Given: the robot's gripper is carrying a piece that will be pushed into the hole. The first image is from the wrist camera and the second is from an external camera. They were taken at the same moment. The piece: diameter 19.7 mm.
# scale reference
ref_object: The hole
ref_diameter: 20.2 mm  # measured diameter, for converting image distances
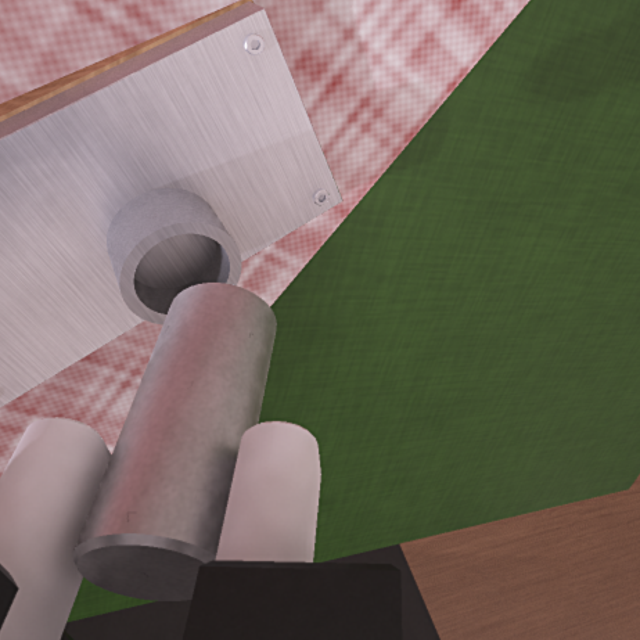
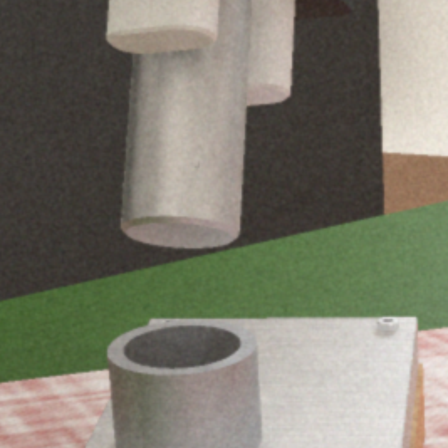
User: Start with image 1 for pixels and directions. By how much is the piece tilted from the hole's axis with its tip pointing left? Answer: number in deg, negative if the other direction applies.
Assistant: -32

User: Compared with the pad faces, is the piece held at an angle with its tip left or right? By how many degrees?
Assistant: 0°

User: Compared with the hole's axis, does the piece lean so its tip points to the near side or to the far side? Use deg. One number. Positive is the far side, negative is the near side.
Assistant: -1

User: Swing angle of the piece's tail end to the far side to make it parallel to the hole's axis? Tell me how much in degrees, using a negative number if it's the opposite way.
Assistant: -1

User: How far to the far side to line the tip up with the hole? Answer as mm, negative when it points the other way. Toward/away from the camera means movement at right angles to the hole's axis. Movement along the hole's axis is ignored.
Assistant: 2.0
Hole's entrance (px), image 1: (183, 275)
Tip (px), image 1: (224, 316)
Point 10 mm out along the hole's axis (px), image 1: (196, 300)
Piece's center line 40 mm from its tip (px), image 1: (159, 542)
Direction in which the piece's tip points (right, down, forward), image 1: [0.02, -0.63, 0.78]
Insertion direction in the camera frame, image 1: [-0.49, -0.45, 0.75]
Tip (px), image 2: (179, 235)
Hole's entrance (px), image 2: (181, 346)
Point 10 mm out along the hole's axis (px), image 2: (177, 291)
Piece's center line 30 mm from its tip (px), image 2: (190, 63)
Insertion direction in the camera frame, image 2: [0.07, 0.96, 0.28]
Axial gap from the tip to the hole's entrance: 21.0 mm
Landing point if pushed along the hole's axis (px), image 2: (188, 354)
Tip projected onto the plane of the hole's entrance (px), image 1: (195, 261)

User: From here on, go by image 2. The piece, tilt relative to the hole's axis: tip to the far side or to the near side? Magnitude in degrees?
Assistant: Near side, 31°

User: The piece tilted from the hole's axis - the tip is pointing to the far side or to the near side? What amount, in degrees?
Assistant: Near side, 31°
